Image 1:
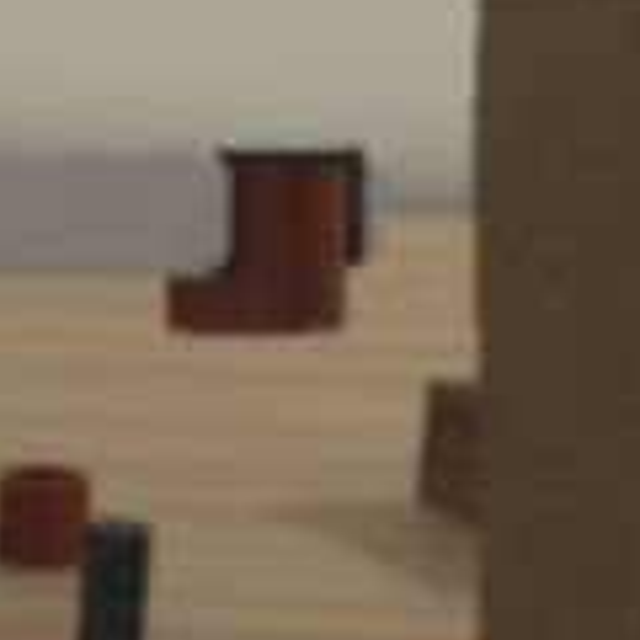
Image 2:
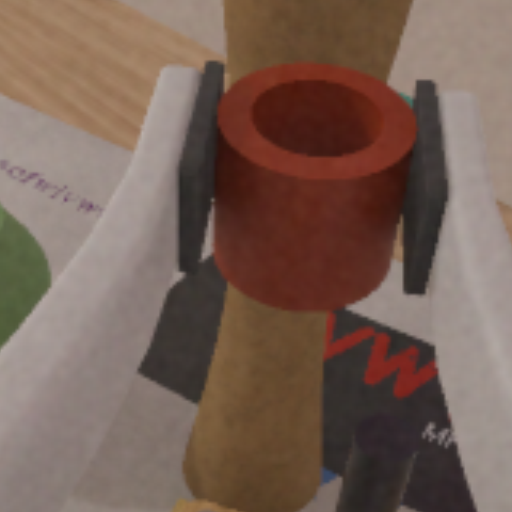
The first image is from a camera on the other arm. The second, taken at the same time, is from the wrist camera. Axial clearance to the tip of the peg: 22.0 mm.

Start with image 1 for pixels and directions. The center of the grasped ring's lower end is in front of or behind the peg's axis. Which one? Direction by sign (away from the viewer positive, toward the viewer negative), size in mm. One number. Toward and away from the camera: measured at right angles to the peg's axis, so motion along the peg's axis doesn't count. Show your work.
Image 1: leading end at (255, 329), peg at (118, 526)
Image 2: leading end at (302, 248), peg at (387, 437)
Let g be the gap along the axis, d the offset away from image 1's camera, and s the offset to the right in image 1
s ≈ 13.1 mm
In image 1 it looks 22.8 mm out along the axis: 0.97 g + 0.25 d - 0.01 s = 22.8
In image 2 it looks 17.6 mm out along the axis: 0.69 g - 0.56 d + 0.45 s = 17.6
Solving: g = 22.0 mm, d = 6.2 mm
Final answer: 6.2
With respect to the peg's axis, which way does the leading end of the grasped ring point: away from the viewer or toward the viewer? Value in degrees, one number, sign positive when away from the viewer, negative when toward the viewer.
-6
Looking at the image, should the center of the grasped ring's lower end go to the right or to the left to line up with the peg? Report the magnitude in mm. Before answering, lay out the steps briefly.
Leading end at (255, 329), peg at (118, 526)
Gap along the axis ≈ 22.0 mm
Pushed straight on, it lands at (237, 522)
Its miss has a component of 118.1 px to the right
Scale that way ≈ 8.99 px/mm
Offset = 118.1 / 8.99 = 13.1 mm
Final answer: left, 13.1 mm
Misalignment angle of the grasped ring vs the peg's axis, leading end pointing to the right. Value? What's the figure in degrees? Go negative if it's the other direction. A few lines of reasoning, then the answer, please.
Leading end at (255, 329)
10 mm back along its center line: (256, 238)
If it were straight, that would be at (263, 239)
The difference has a component of 7.1 px to the left
At about 9.23 px/mm, that's 7.1 / 9.23 = 0.8 mm
Its upper end leans asin(0.8 / 10) = 5° that way, so its leading end points to the right
Final answer: 5
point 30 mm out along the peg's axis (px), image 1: (139, 257)
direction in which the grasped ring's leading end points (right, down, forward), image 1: [0.02, 0.98, 0.18]
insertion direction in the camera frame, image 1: [-0.05, 0.96, 0.28]
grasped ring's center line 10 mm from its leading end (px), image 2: (310, 177)
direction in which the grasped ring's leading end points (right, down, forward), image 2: [-0.02, 0.86, 0.50]
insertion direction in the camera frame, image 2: [-0.06, 0.91, 0.40]
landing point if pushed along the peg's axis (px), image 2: (280, 390)
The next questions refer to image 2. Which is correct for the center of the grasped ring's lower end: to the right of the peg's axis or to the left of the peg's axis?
left
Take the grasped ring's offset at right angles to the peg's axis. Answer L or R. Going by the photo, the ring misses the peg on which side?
L
